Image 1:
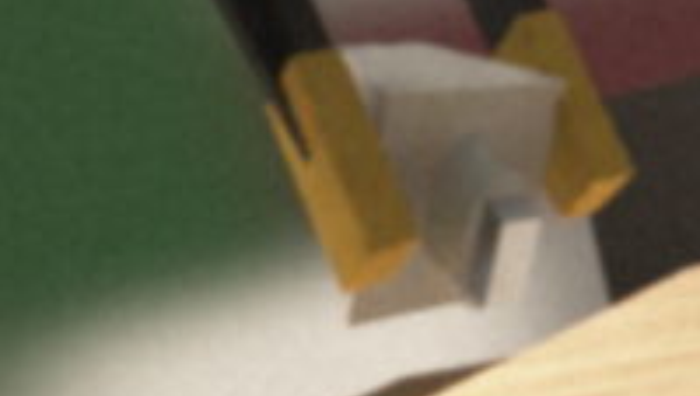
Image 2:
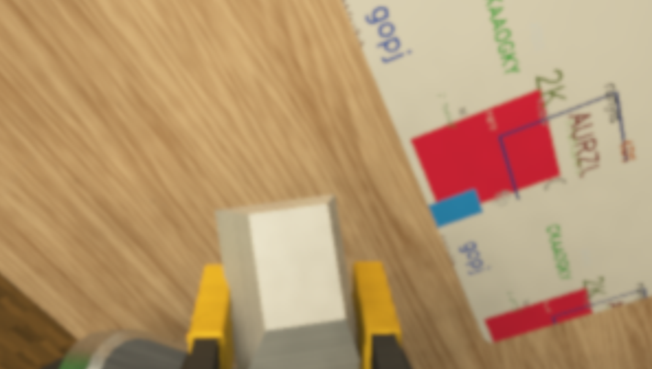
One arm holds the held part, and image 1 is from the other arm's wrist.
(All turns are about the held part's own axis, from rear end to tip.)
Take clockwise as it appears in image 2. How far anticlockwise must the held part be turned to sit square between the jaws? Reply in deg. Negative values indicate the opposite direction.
-7.5

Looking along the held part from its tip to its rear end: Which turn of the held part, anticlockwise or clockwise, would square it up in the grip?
Anticlockwise

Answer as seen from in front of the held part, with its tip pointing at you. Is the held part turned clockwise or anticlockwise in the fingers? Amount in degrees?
7.5° clockwise

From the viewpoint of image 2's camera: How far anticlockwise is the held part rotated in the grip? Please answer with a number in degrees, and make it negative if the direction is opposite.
7.5
